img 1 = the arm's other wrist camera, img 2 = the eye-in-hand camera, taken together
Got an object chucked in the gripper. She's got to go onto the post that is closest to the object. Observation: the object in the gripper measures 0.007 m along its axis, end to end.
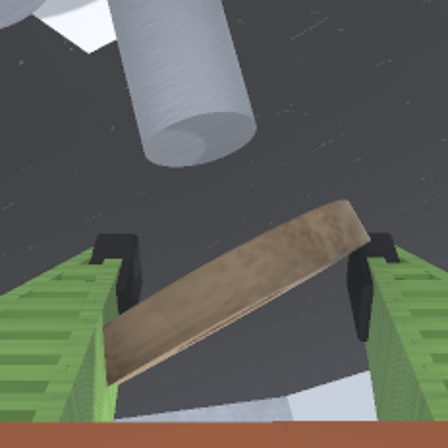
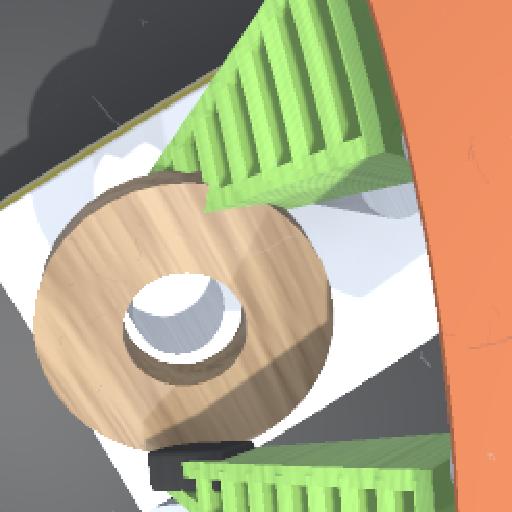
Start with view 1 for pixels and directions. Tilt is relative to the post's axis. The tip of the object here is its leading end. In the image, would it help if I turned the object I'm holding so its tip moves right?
Yes
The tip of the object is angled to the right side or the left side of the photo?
It is angled to the left side.
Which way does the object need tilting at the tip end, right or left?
Right
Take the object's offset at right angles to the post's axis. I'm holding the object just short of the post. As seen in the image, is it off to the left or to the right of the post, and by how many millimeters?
To the left, 4.0 mm
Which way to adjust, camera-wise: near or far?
Near.
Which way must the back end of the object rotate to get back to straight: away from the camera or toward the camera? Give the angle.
Toward the camera, 9°
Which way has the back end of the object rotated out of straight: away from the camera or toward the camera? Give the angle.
Away from the camera, 9°
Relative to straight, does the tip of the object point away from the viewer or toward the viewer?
toward
